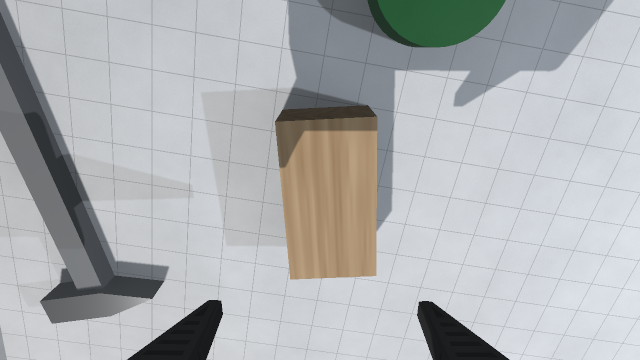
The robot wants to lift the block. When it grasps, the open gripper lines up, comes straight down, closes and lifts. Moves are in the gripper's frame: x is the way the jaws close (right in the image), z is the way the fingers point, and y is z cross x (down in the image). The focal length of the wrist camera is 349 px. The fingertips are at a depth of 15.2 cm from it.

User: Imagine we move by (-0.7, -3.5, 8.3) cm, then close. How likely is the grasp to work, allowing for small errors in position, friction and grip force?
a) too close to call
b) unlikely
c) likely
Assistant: c
